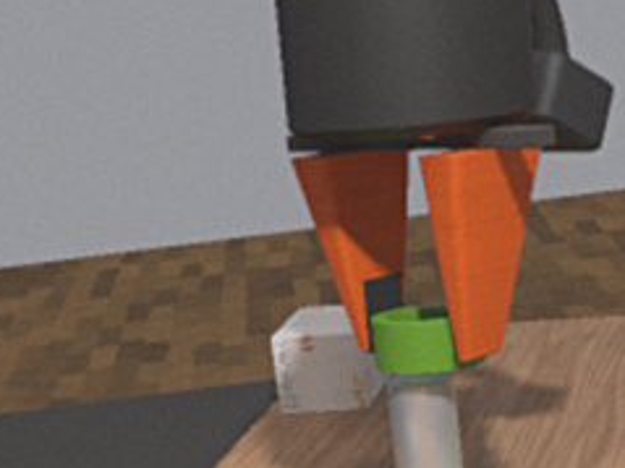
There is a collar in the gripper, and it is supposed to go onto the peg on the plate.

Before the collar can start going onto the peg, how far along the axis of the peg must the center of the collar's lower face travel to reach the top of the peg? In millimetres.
5.2 mm
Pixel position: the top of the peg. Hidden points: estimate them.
(419, 378)
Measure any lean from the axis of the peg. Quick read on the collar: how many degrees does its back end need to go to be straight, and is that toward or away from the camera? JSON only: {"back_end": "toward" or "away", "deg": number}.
{"back_end": "toward", "deg": 4}
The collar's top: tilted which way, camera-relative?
Away from the camera.
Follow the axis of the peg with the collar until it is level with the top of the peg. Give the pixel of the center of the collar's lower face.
(432, 378)
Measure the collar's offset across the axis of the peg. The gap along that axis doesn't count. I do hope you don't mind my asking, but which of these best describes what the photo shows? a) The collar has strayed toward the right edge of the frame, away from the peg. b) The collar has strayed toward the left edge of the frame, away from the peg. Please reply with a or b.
a
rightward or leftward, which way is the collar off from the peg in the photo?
rightward
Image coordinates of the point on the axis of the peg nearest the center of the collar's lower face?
(418, 363)
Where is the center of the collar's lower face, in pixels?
(431, 363)
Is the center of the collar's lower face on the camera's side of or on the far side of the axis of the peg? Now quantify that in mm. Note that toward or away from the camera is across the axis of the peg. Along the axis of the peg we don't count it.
Can't tell exactly from this view: somewhere between 6.0 mm to the camera's side and 9.0 mm to the far side. I'd look again from closer, or from another side.
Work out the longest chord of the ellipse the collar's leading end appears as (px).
112
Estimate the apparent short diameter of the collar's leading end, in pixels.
20
